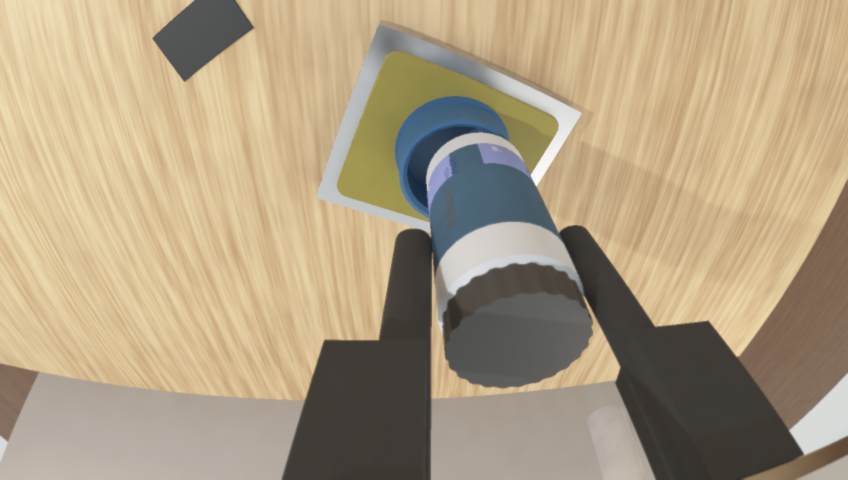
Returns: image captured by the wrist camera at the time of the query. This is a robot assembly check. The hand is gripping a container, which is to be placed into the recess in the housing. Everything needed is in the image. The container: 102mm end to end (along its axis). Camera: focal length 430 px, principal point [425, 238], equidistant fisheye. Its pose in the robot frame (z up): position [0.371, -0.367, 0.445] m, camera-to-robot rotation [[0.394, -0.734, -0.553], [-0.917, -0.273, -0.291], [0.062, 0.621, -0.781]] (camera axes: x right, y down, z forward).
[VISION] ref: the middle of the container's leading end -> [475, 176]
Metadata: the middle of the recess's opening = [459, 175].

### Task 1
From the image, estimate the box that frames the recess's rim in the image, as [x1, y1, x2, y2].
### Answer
[407, 128, 509, 217]
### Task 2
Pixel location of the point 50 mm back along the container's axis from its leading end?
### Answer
[493, 239]
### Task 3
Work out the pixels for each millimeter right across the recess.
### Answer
2.1
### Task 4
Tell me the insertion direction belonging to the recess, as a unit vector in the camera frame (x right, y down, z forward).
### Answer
[-0.06, -0.62, 0.78]
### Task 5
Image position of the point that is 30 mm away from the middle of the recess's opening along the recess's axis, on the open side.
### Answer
[468, 211]
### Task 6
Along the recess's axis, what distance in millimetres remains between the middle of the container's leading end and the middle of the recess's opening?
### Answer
1.9 mm
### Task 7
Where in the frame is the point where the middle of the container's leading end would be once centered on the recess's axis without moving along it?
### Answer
[459, 177]
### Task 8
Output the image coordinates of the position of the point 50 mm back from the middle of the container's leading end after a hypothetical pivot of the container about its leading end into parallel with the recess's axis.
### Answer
[496, 242]
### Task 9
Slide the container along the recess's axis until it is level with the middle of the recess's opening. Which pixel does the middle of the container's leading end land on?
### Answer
[475, 174]
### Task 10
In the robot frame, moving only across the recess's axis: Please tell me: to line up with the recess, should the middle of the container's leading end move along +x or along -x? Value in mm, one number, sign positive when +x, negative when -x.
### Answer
-3.4
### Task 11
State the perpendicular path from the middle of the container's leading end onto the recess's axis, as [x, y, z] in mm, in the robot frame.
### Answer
[-3.4, 7.0, 0.0]
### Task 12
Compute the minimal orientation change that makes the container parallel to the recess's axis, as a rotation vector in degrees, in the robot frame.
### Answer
[2, -1, 0]
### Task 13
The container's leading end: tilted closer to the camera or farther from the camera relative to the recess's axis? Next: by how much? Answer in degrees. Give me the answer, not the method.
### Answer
Farther, 2 deg
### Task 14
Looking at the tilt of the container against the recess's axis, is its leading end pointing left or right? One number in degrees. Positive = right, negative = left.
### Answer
1
